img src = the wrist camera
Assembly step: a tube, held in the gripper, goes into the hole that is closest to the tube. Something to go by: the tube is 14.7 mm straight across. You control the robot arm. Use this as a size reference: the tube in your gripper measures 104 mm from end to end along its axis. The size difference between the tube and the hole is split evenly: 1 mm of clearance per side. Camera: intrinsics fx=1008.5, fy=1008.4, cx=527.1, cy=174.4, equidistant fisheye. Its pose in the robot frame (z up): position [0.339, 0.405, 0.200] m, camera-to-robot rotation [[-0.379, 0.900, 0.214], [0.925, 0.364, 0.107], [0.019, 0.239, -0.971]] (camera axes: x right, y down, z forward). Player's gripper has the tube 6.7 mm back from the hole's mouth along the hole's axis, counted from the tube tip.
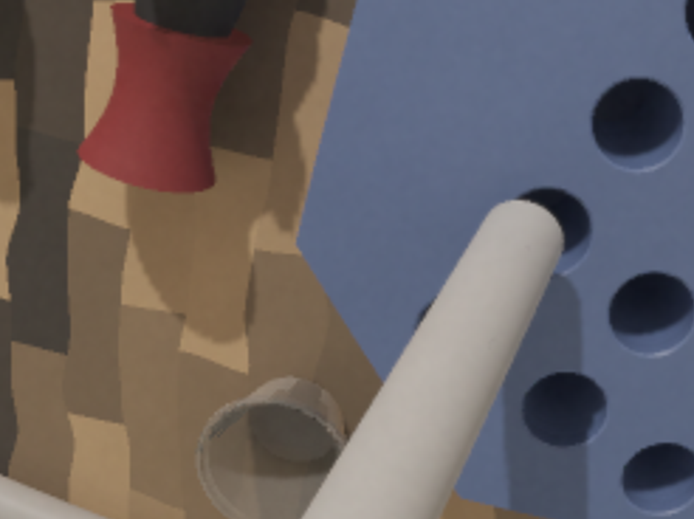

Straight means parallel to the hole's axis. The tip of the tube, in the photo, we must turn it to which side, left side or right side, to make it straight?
left

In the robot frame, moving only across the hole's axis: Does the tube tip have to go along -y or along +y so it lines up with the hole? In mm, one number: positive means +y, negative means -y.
4.6

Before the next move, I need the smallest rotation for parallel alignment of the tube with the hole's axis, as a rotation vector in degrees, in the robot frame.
[-10, -18, 0]

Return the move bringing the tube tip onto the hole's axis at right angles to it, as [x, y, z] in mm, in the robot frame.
[0.1, 4.6, 0.0]

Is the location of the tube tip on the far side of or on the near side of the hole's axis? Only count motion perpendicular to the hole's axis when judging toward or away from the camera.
near side

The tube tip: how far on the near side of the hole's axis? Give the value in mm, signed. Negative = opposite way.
2.2

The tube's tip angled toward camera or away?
toward

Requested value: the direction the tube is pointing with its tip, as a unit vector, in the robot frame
[-0.31, 0.17, -0.94]

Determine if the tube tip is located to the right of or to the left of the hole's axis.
left

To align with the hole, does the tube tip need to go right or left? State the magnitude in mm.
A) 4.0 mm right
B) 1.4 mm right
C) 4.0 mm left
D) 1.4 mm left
A
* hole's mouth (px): [546, 233]
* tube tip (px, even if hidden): [524, 234]
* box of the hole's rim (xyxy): [501, 189, 591, 275]
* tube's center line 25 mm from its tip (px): [482, 312]
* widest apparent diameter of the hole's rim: 90 px
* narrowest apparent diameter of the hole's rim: 86 px
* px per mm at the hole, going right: 5.4
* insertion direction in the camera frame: [-0.02, -0.24, 0.97]
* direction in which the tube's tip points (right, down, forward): [0.26, -0.44, 0.86]
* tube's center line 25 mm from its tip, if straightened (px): [526, 282]
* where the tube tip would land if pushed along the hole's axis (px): [523, 223]
